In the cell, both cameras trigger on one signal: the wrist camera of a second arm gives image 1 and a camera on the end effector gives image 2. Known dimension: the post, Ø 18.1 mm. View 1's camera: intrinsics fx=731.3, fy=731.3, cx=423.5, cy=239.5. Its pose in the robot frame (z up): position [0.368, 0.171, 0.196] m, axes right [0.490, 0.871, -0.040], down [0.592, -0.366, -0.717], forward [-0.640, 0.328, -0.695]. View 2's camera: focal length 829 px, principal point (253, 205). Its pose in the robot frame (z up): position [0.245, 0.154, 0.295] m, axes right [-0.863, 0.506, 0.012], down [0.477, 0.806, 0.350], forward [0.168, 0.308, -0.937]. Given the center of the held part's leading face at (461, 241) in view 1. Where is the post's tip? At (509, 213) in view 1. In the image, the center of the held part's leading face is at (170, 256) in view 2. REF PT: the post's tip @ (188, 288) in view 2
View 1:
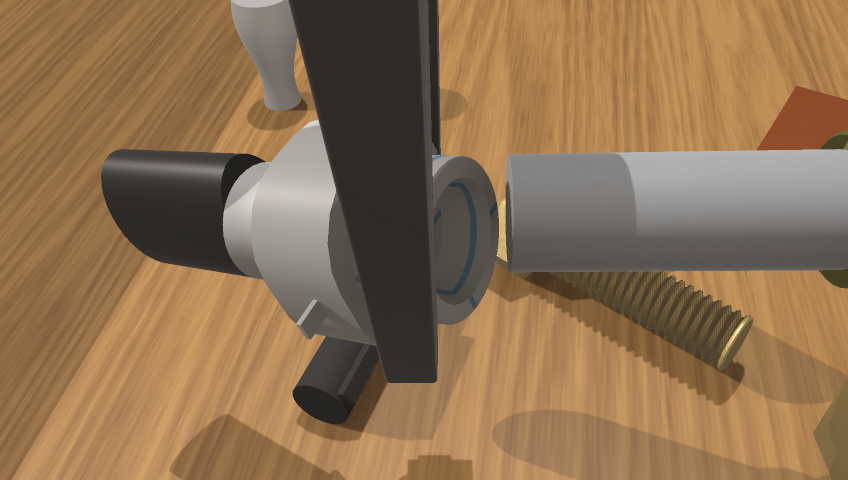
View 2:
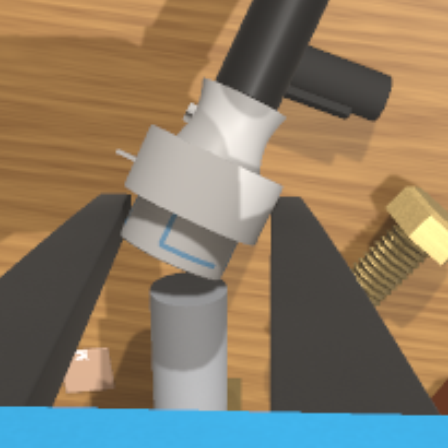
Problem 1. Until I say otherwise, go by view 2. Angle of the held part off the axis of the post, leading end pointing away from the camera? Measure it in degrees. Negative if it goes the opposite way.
-15

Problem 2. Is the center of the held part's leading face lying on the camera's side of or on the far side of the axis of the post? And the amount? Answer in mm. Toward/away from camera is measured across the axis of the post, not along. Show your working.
View 2: leading end at (170, 256), post at (188, 288)
View 1: leading end at (461, 241), post at (509, 213)
Let g be the gap along the axis, d the offset away from view 2's camera, and s the offset to the right in view 2
s ≈ -4.0 mm
In view 2 it looks 7.5 mm out along the axis: 0.9 g + 0.44 d + 0.01 s = 7.5
In view 1 it looks 4.1 mm across the axis (down is positive): 0.79 d - 0.61 s = 4.1
Solving: g = 7.4 mm, d = 2.1 mm
Final answer: 2.1 mm to the far side
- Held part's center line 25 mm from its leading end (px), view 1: (333, 227)
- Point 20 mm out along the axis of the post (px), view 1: (379, 214)
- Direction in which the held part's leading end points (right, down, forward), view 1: [0.84, 0.09, -0.53]
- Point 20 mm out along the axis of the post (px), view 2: (187, 208)
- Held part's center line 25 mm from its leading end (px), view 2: (216, 158)
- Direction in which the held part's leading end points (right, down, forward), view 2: [-0.43, 0.90, 0.04]
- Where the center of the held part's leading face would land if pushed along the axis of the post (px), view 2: (171, 285)
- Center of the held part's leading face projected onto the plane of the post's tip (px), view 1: (510, 240)

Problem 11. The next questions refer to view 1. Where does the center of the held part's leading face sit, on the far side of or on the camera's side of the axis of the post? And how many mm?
1.8 mm to the camera's side

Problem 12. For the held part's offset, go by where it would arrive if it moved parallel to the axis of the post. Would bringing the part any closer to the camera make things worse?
Yes
